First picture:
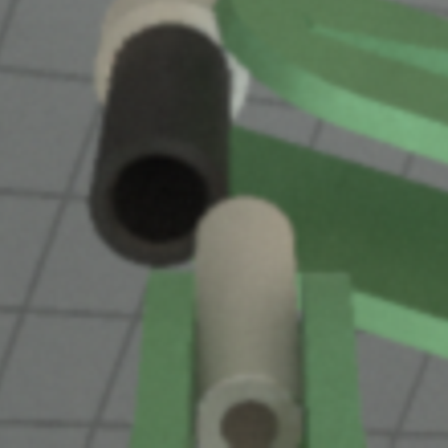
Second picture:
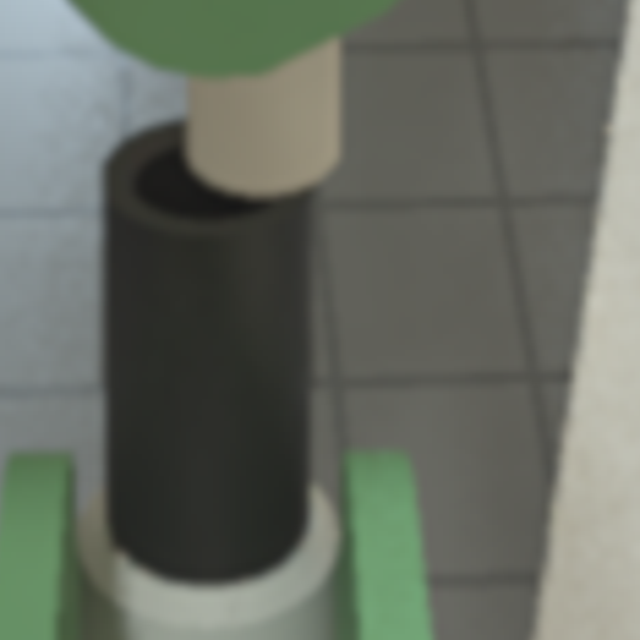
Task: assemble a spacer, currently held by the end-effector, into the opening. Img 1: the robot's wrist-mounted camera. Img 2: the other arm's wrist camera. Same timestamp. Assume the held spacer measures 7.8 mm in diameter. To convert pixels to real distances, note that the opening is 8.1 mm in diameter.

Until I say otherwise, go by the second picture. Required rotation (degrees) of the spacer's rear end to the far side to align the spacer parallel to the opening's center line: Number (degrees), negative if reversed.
2
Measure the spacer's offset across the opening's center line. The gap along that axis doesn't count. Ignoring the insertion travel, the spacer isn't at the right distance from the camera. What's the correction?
Move it farther from the camera.
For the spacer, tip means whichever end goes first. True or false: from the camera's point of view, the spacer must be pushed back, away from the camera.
True
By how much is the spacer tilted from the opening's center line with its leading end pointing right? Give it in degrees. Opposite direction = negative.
1
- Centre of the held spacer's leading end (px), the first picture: (244, 241)
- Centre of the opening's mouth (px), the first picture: (158, 202)
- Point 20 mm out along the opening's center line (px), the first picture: (143, 351)
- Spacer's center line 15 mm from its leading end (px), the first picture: (247, 364)
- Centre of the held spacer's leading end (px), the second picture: (263, 148)
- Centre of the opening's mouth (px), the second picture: (207, 172)
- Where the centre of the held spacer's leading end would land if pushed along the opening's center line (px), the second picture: (263, 243)
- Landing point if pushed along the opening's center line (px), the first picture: (245, 204)
